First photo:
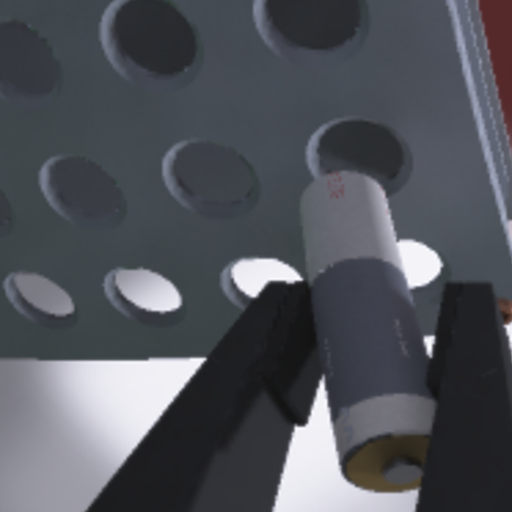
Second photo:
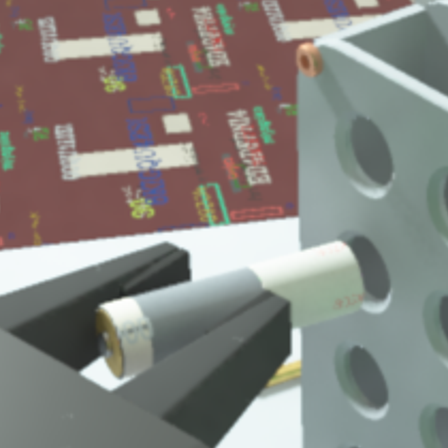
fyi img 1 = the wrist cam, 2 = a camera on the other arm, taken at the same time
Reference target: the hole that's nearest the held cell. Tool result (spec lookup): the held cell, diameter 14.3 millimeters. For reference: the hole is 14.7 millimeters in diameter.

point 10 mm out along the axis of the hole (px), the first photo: (354, 200)
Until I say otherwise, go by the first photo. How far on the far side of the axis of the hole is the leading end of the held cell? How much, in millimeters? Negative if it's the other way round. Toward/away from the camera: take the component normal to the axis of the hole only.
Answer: +4.4
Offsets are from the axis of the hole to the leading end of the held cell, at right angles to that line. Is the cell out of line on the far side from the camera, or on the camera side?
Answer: On the far side from the camera, 4.4 mm.
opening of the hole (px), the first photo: (359, 160)
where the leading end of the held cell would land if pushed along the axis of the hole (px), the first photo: (346, 179)
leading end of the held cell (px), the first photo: (343, 204)
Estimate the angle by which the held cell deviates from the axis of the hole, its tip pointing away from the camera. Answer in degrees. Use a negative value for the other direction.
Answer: +3
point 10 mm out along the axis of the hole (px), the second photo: (323, 289)
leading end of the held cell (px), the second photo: (347, 276)
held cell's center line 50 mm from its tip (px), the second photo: (108, 343)
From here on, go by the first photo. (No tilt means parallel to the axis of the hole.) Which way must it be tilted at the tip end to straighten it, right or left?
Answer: right
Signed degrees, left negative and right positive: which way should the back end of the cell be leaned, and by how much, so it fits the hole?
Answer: -11°
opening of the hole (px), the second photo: (362, 271)
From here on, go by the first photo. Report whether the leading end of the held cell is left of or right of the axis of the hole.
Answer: left
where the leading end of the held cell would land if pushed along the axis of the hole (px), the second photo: (372, 264)
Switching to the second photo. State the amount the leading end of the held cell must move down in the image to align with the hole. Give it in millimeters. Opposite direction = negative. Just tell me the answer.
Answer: +0.4
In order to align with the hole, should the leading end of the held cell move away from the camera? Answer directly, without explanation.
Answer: yes
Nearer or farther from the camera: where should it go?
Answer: farther
